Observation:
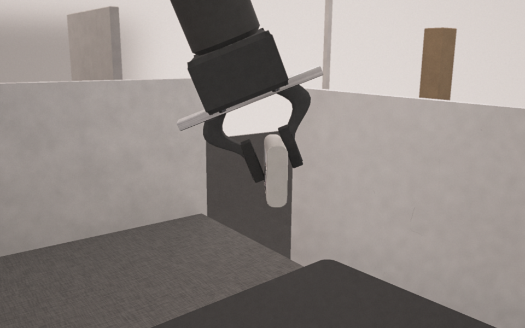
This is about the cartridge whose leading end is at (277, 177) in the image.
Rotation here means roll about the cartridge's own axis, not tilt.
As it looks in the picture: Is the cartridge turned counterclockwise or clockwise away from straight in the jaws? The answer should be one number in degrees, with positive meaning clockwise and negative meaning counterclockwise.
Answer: 22
